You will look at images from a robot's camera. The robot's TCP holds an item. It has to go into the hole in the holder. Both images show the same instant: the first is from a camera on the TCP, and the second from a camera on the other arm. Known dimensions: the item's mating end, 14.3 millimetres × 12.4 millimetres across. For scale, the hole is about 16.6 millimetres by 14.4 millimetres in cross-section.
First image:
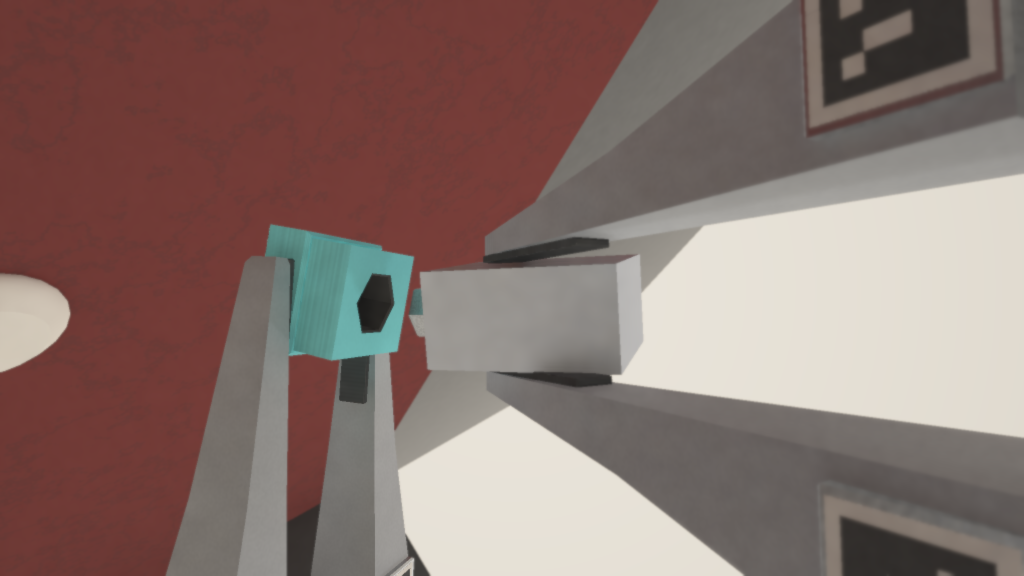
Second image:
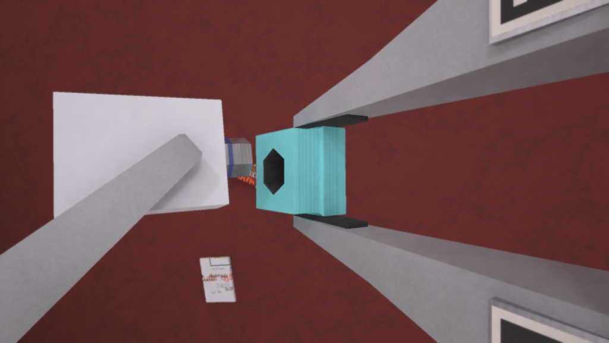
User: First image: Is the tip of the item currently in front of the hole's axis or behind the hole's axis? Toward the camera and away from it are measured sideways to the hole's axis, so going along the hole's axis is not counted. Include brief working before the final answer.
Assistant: The first image: tip at [421, 310], hole at [376, 303]
The second image: tip at [247, 157], hole at [273, 171]
Let g be the gap along the axis, d the offset away from the first image's camera, and s the offset downward in the first image
s ≈ -0.7 mm
In the first image it looks 11.8 mm out along the axis: 0.85 g + 0.53 d = 11.8
In the second image it looks -5.2 mm across the axis (down is positive): -1.0 d + 0.09 s = -5.2
Solving: g = 10.7 mm, d = 5.1 mm
So: Behind
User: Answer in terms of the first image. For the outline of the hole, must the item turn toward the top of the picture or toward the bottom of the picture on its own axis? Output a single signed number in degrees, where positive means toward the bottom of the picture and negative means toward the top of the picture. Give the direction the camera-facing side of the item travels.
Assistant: -9
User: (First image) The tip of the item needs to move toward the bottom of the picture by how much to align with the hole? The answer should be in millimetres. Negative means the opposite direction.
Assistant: 0.7
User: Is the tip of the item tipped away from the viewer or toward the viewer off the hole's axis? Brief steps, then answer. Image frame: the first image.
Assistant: If it were straight, the item would be seen about 63° from end-on
It's seen about 60° from end-on
Its back end leans 63 - 60 = 3° toward the viewer, so its tip points away from the viewer
So: Away
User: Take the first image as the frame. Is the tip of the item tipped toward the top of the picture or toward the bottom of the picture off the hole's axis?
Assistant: Down
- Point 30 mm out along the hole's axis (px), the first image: [481, 326]
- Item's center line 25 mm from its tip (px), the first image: [510, 309]
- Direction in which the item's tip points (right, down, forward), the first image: [-0.93, 0.03, 0.36]
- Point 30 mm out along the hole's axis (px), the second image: [194, 171]
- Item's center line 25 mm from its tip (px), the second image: [173, 159]
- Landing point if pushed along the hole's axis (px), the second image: [273, 157]
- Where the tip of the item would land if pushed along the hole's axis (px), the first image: [387, 303]
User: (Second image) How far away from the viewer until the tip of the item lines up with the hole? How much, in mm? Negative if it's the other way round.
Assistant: -0.3
